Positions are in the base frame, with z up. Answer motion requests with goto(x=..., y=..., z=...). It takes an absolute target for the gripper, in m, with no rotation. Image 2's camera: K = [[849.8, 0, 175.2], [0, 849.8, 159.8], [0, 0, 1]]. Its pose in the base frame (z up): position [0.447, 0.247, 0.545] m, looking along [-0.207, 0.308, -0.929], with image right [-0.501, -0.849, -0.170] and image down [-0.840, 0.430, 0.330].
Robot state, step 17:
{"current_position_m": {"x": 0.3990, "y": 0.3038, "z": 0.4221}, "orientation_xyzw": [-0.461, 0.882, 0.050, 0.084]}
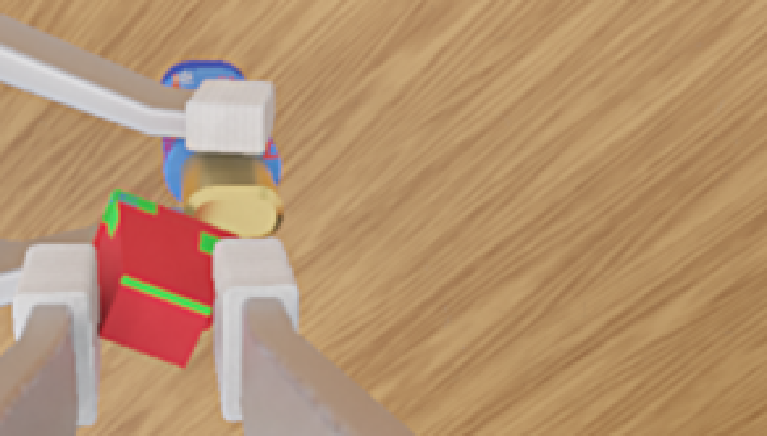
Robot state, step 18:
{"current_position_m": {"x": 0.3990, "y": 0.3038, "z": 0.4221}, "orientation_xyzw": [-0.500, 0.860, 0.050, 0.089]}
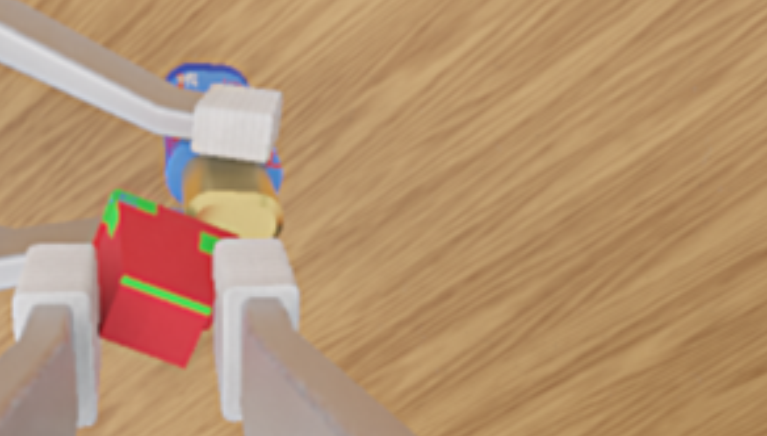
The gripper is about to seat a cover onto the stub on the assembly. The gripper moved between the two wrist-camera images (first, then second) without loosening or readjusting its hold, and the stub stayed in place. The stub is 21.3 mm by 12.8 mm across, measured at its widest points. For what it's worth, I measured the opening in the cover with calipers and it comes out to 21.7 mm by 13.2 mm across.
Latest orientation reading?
[-0.500, 0.860, 0.050, 0.089]
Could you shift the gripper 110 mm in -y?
goto(x=0.3990, y=0.1938, z=0.4221)
